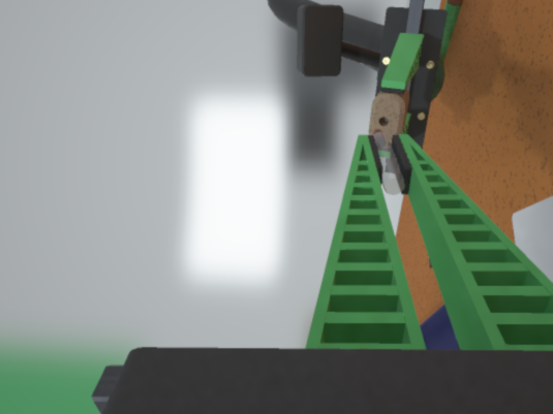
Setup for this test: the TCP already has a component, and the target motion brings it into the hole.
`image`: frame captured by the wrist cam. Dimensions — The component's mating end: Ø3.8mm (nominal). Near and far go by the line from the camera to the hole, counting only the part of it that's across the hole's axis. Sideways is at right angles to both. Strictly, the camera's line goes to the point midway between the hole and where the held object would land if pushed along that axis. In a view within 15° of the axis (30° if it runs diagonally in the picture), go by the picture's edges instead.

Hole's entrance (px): [383, 121]
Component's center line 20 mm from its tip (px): [385, 159]
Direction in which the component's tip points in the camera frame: [0.02, -0.52, 0.86]
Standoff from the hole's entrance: 25.5 mm
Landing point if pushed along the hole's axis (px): [385, 117]
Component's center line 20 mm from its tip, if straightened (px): [369, 148]

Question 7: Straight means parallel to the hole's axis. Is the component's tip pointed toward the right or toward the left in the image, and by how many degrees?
Toward the left, 19.4°

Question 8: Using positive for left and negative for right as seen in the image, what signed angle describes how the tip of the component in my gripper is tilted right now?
19.4°

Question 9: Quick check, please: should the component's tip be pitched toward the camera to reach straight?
No

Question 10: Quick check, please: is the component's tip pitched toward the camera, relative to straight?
Yes

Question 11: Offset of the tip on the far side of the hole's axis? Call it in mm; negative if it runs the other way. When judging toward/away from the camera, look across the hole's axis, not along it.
-2.0
